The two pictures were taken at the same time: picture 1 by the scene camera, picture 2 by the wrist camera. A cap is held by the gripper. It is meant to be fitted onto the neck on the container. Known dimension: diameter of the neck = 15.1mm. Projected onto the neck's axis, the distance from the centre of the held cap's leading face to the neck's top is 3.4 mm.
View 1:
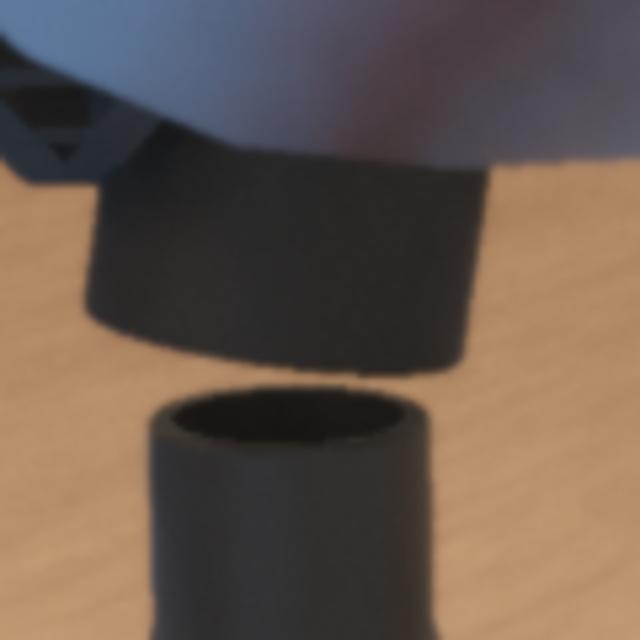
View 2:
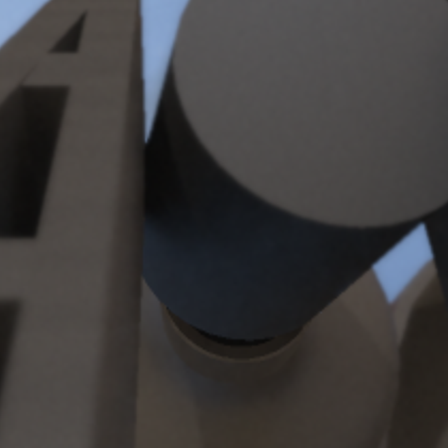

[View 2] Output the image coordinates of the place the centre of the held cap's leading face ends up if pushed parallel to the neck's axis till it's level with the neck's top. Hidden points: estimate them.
(237, 239)

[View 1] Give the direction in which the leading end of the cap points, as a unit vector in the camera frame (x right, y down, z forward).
[-0.16, 0.97, 0.17]

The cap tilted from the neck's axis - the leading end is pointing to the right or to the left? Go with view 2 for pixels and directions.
Left

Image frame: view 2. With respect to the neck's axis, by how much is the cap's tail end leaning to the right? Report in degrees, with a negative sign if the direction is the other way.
9

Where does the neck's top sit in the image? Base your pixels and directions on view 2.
(239, 279)

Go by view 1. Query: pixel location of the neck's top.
(289, 415)

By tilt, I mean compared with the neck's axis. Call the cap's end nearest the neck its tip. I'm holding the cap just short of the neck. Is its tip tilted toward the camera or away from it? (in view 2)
Toward the camera.

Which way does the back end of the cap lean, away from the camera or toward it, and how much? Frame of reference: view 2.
Away from the camera, 3 degrees.

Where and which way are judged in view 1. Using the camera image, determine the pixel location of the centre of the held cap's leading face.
(273, 336)

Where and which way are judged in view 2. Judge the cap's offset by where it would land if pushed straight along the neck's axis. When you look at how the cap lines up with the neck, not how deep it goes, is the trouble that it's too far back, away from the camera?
Yes

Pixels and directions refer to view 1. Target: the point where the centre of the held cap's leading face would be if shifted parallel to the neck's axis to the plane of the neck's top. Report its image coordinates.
(274, 398)

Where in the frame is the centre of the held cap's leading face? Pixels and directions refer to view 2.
(239, 227)

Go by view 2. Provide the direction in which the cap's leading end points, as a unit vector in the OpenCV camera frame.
[-0.15, 0.45, 0.88]

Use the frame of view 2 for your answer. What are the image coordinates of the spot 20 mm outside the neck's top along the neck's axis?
(254, 202)

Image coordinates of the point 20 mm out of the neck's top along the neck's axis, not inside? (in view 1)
(281, 42)

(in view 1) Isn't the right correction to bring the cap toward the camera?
Yes

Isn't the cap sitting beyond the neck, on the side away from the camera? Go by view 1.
Yes
